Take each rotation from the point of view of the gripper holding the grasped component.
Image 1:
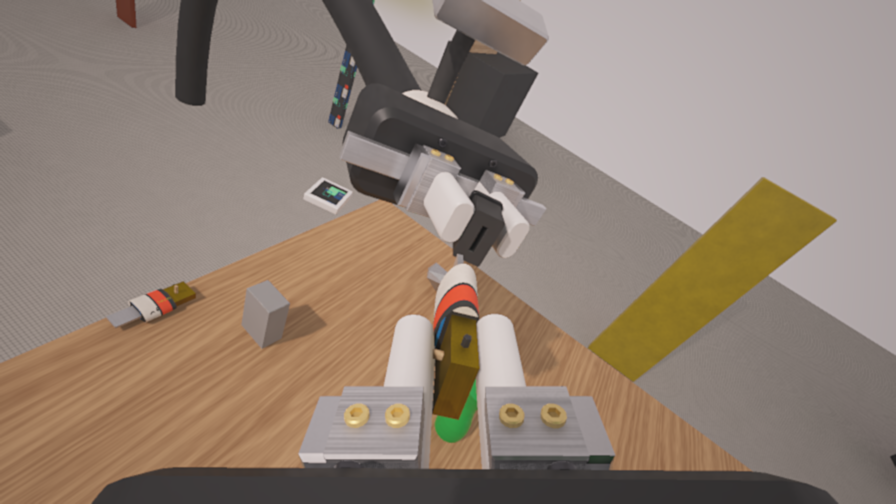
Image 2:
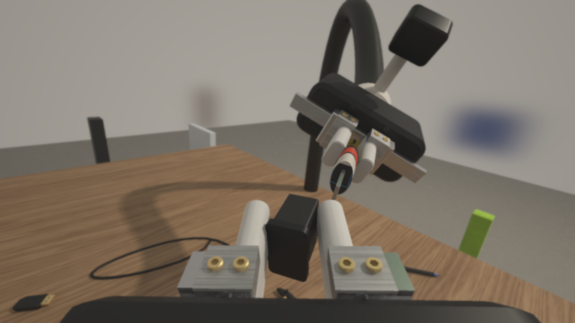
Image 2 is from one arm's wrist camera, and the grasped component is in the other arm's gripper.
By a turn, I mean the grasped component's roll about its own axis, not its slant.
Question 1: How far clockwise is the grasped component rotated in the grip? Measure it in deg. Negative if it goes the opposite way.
16
